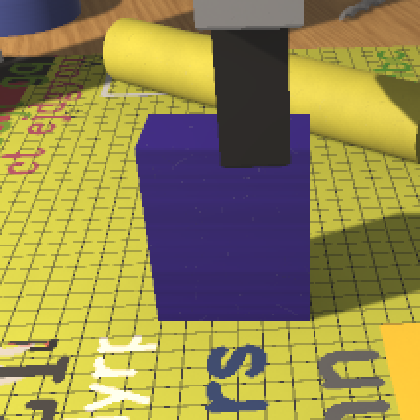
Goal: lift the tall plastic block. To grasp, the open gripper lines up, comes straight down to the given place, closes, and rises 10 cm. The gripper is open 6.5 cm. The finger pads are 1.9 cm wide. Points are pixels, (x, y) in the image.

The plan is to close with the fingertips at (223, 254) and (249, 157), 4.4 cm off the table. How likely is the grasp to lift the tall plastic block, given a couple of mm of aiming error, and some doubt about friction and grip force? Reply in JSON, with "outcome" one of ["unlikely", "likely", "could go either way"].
{"outcome": "likely"}
